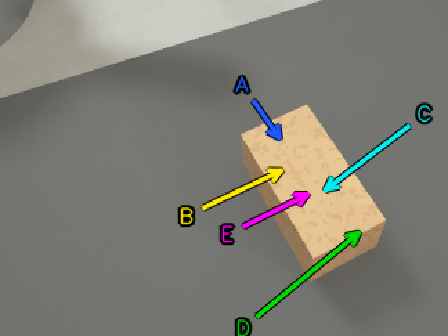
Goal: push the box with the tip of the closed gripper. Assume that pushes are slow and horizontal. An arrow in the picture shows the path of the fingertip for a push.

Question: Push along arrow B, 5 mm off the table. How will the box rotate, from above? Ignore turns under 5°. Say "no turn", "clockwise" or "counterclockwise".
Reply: clockwise
